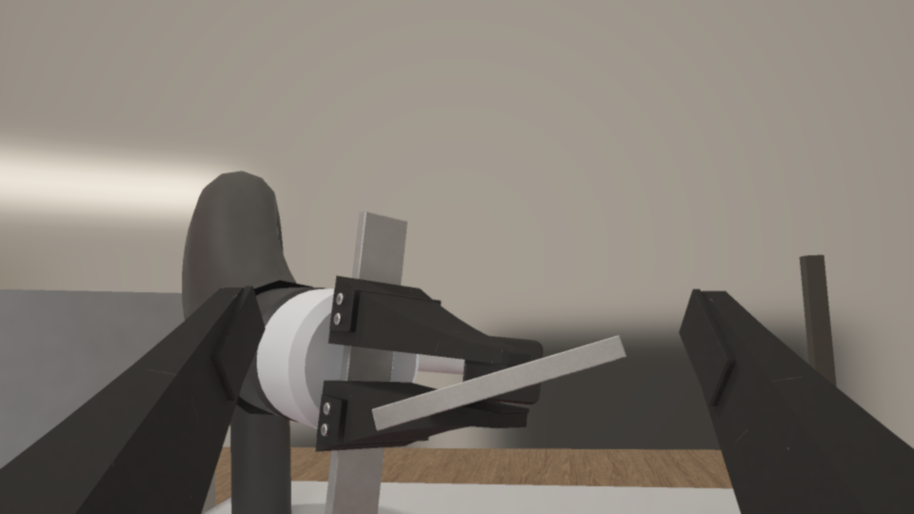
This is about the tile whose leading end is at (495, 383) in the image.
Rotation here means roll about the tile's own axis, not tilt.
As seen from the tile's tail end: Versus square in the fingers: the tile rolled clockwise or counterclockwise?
Clockwise

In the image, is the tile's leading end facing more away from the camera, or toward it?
Toward
